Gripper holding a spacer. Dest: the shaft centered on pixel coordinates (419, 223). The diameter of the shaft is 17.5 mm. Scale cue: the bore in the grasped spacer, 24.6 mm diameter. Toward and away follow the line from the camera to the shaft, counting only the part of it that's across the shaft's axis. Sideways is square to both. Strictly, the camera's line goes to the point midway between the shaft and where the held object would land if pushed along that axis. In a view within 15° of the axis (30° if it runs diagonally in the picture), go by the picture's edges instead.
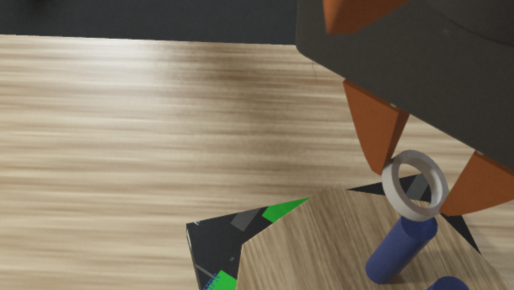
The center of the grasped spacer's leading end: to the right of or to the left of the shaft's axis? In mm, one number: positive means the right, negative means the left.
-12.9
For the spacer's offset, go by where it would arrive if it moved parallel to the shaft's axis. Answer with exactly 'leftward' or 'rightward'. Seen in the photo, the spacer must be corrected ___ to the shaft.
rightward
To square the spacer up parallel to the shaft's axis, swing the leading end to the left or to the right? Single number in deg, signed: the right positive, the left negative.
17
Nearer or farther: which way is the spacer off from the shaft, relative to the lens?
Farther
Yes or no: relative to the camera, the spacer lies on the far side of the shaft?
Yes
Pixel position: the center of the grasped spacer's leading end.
(410, 188)
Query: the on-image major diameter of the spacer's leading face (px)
71
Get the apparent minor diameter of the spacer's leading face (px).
49
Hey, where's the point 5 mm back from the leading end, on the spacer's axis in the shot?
(417, 184)
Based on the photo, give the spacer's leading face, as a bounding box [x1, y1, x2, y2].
[381, 156, 438, 221]
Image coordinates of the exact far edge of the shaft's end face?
(428, 211)
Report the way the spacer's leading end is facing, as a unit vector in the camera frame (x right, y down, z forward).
[-0.44, 0.37, 0.82]
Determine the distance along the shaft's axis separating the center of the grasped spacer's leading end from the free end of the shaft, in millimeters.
7.7
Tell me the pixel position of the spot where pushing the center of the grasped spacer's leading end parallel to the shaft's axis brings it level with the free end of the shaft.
(404, 196)
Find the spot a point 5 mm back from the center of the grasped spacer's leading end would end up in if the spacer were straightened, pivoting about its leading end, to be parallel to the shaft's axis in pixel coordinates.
(414, 182)
